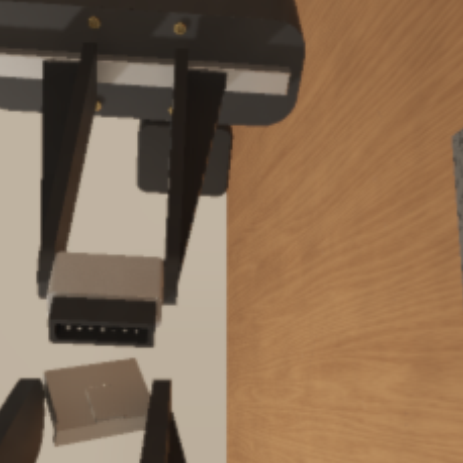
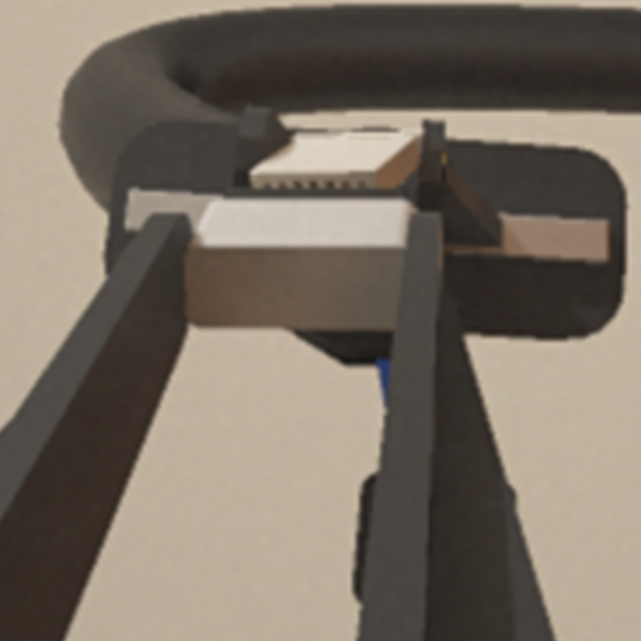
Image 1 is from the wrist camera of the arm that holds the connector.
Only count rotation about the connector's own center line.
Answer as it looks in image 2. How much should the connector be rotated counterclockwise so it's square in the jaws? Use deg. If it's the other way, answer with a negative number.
-14
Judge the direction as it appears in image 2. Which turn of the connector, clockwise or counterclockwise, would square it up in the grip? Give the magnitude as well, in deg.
clockwise, 14 degrees
